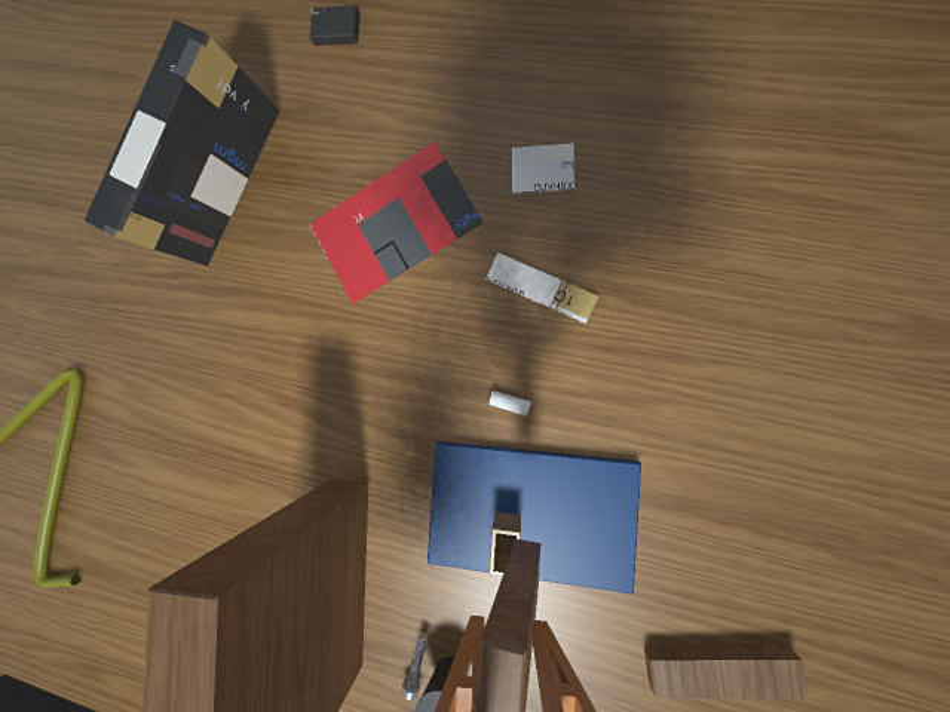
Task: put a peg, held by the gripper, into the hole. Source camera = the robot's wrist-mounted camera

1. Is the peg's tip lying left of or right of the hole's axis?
Right
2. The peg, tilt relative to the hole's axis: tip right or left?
Right
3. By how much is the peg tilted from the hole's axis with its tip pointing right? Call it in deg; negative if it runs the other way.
6
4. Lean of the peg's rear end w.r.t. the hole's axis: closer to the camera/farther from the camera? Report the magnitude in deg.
9 degrees closer
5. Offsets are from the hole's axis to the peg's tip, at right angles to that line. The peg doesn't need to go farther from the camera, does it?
Yes, it does.
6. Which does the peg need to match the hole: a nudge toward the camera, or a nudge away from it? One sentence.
It needs a nudge away from the camera.
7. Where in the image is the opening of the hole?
(504, 553)
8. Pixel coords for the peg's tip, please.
(526, 564)
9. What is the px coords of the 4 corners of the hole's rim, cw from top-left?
(495, 532), (516, 535), (514, 574), (493, 571)
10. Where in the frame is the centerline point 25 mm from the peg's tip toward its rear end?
(520, 596)
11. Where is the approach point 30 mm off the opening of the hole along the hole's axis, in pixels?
(500, 596)
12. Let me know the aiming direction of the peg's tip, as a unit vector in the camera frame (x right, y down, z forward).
[0.22, 0.18, 0.96]
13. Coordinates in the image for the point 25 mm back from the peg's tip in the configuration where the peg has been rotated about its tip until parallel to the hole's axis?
(528, 611)
